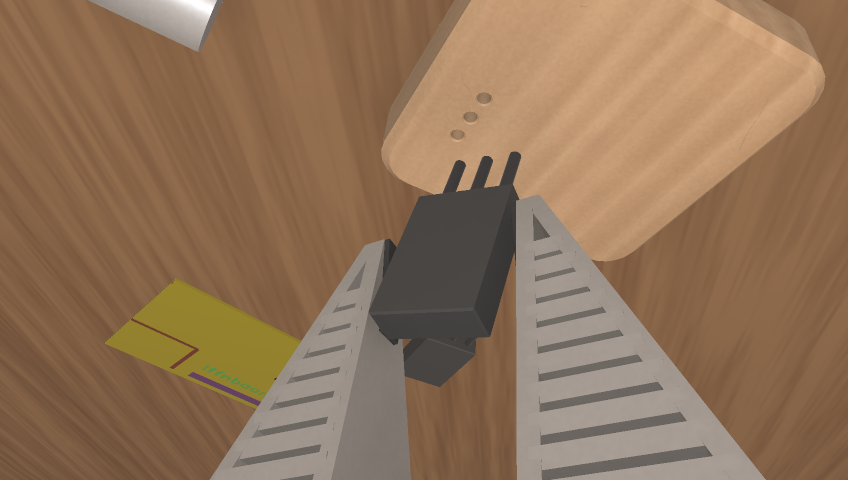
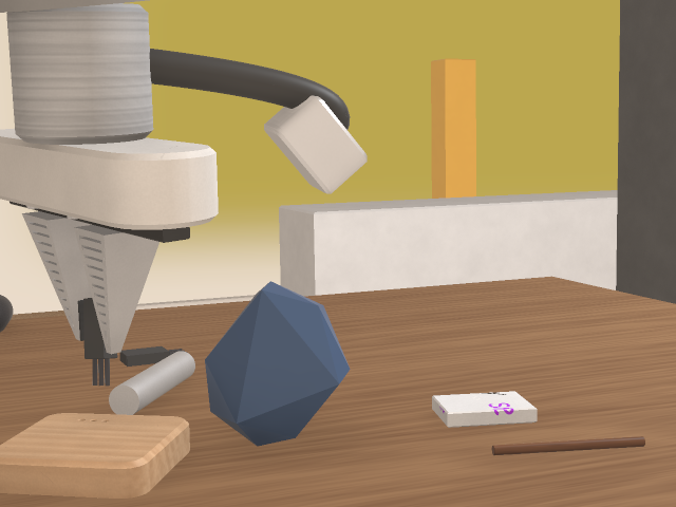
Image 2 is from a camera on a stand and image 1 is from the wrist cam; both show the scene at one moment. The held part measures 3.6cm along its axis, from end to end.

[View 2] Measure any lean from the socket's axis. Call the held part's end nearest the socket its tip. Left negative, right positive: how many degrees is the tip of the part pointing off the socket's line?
-2°
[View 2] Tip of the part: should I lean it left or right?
Right.
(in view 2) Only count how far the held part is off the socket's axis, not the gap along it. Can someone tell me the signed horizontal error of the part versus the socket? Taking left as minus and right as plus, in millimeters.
+3.7 mm
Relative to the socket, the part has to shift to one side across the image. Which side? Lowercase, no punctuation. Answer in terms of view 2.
left
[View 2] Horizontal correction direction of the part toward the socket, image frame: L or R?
L
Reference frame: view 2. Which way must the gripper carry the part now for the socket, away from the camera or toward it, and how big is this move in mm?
Away from the camera, 3.3 mm.
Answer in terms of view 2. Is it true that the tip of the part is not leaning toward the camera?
No
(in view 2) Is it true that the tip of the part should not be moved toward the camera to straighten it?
Yes
